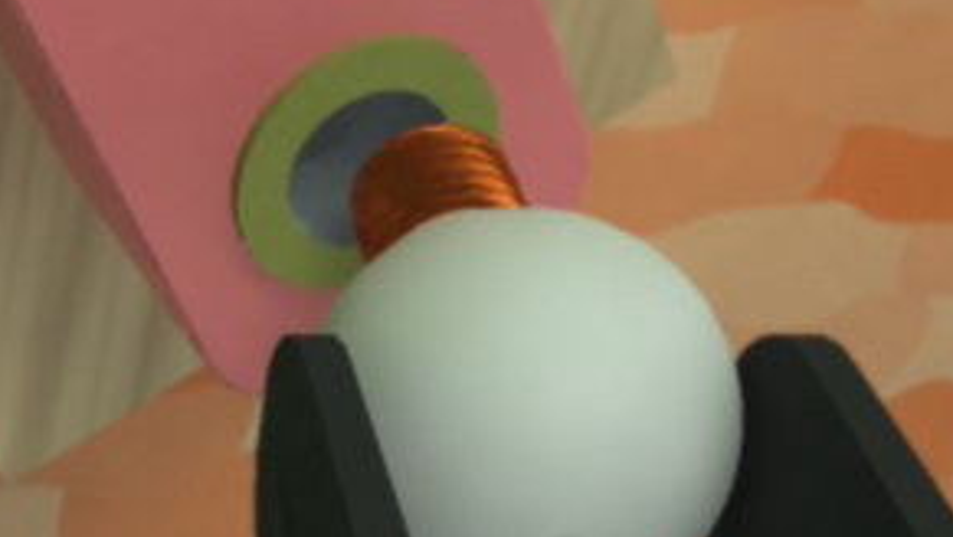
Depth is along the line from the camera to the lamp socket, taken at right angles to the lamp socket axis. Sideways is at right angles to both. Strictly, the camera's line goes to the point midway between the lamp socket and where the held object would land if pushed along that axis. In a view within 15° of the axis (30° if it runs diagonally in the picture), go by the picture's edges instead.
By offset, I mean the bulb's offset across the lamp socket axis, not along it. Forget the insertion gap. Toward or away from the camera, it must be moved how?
Toward the camera
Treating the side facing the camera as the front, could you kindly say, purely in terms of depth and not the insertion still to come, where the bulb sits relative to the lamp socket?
Behind it
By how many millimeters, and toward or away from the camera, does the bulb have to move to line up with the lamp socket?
2.8 mm toward the camera.
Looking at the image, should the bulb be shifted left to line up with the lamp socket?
Yes
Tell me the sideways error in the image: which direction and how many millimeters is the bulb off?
Right, 2.1 mm
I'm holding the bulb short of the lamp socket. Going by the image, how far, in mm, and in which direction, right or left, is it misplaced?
2.1 mm, right
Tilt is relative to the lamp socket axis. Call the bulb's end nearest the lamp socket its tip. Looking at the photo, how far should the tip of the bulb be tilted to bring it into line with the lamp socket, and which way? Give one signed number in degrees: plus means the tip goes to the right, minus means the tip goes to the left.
-12°
